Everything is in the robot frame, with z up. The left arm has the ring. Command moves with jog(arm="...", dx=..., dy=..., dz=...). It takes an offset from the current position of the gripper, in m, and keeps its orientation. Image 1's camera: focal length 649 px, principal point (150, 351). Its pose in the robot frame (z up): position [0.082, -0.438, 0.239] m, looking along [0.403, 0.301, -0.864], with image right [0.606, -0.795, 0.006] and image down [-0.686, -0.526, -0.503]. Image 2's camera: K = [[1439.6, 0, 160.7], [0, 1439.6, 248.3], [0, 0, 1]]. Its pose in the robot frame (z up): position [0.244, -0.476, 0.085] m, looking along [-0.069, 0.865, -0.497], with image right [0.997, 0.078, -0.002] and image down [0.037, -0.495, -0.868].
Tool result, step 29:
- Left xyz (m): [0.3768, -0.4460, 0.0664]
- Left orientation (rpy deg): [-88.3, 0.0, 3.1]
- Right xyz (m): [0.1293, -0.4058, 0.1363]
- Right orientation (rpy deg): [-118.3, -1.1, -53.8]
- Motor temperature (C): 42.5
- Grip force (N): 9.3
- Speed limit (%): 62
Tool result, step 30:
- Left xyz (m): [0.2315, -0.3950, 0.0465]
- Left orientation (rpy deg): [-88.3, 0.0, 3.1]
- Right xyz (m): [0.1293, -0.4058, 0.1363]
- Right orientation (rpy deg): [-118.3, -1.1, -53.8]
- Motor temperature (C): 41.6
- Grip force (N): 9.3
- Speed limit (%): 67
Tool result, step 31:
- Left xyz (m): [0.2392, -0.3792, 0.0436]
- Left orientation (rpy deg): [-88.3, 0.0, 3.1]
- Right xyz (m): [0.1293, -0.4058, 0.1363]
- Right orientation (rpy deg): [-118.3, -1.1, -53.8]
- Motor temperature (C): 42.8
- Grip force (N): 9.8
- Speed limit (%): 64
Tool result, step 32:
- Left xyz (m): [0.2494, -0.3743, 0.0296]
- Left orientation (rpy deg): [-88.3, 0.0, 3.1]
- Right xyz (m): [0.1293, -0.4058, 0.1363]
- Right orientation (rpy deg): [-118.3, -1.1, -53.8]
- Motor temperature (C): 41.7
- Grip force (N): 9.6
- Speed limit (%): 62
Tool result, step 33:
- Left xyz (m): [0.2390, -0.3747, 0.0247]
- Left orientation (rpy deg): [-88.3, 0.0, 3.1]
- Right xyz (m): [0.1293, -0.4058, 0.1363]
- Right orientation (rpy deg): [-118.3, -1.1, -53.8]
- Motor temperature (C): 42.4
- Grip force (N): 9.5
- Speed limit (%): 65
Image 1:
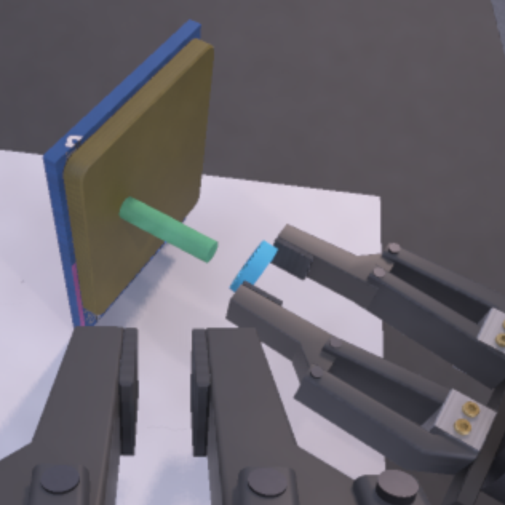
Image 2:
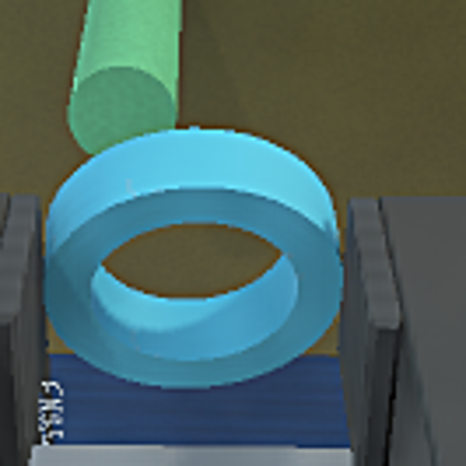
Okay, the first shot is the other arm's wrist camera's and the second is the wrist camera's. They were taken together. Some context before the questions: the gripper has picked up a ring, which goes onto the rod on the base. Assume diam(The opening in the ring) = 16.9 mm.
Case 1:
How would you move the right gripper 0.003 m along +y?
jog(arm="right", dx=0.0000, dy=0.0030, dz=0.0000)
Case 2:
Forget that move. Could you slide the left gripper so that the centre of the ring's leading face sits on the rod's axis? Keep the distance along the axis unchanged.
jog(arm="left", dx=-0.0063, dy=-0.0003, dz=0.0049)
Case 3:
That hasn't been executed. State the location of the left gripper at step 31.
[0.2392, -0.3792, 0.0436]
